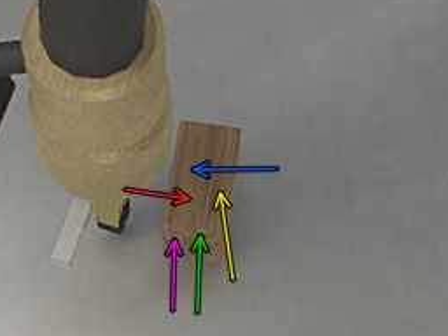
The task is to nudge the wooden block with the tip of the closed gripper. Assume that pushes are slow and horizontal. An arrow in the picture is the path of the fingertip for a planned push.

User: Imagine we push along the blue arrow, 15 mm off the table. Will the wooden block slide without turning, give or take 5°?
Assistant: No
